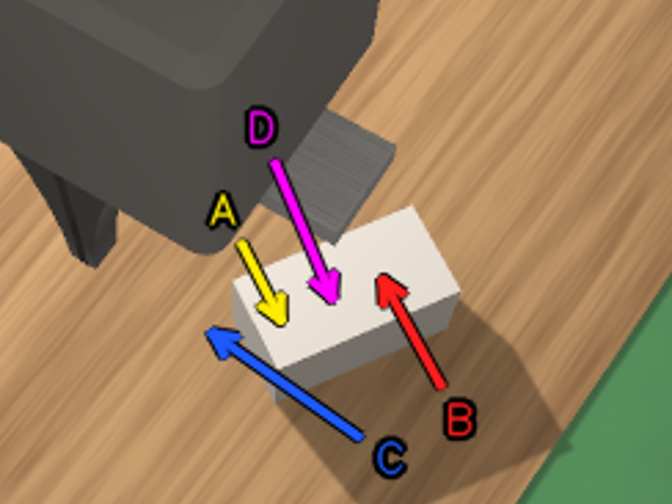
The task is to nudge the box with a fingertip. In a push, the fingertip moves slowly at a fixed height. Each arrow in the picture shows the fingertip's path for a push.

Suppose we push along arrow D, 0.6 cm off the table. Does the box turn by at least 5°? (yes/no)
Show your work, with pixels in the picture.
The push goes from (275, 163) to (332, 298).
In the picture, it goes mostly down.
The center of mass is at (343, 305). Projected to the push's height, it's at (341, 315).
The push's line passes through the center of mass.
Pushing down, through the center of mass, slides it with almost no turn.
Answer: no
